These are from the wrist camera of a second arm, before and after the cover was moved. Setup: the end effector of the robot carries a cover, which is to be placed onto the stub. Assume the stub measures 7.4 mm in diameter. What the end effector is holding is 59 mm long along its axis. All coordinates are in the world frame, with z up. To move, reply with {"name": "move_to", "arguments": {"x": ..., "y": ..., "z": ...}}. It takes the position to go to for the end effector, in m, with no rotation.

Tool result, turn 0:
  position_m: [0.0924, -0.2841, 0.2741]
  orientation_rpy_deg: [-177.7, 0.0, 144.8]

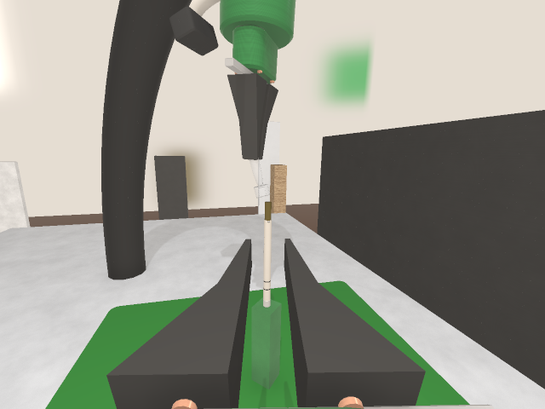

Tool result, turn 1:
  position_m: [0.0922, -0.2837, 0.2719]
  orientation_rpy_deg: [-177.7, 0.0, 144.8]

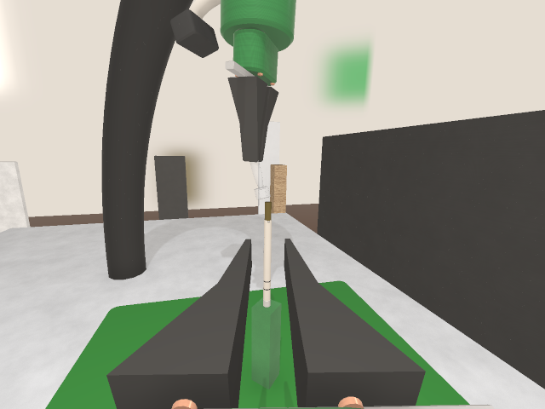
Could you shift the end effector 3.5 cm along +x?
{"name": "move_to", "arguments": {"x": 0.1272, "y": -0.2837, "z": 0.2719}}
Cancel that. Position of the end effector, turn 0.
[0.0924, -0.2841, 0.2741]
